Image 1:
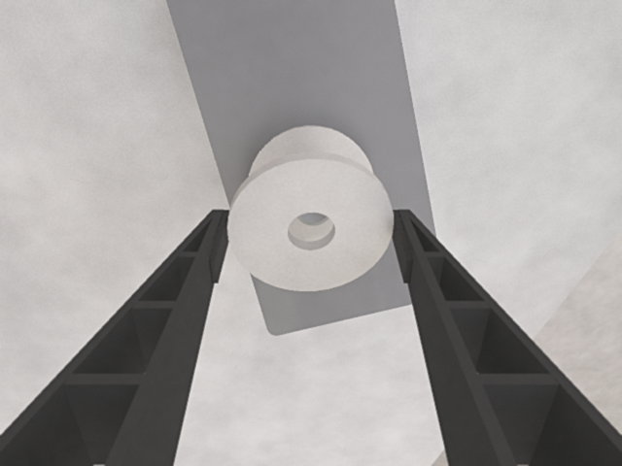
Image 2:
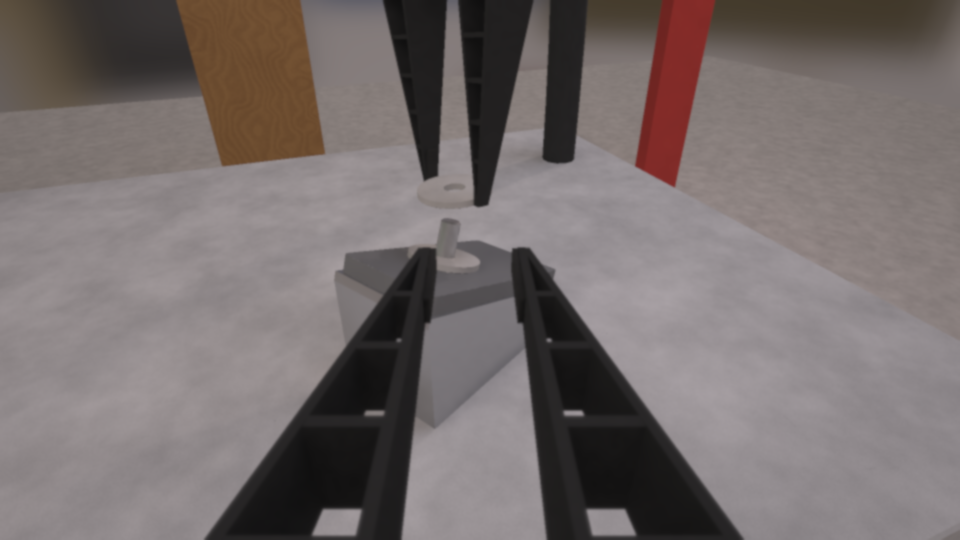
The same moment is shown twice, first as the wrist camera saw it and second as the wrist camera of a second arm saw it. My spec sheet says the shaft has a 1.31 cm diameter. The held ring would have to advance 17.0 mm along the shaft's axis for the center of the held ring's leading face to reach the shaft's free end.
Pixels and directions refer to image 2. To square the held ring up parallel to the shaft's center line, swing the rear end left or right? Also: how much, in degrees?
14° right
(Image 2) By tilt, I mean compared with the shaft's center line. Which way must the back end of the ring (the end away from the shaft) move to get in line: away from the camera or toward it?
Away from the camera
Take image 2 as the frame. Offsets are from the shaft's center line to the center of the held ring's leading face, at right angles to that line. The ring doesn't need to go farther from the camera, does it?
No, it doesn't.
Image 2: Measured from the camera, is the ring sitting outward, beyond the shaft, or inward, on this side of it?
Outward
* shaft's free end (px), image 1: (313, 207)
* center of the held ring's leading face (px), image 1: (310, 223)
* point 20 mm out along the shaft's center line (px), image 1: (315, 225)
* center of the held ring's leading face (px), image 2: (454, 193)
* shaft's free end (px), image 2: (451, 220)
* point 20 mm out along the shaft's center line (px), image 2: (457, 189)
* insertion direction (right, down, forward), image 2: [-0.20, 0.94, 0.28]
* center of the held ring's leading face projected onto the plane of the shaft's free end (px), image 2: (449, 219)
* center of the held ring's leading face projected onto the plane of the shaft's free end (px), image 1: (309, 208)
